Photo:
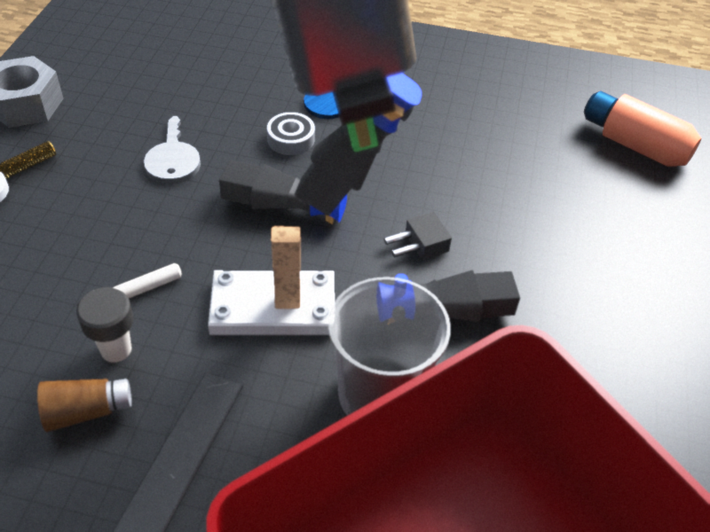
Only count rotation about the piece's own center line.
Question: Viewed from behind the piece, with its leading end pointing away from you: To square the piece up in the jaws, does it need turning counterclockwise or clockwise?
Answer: Counterclockwise

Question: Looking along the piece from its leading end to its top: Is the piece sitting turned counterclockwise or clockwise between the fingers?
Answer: Counterclockwise

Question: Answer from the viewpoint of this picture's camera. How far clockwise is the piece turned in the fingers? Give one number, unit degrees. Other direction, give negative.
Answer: 24
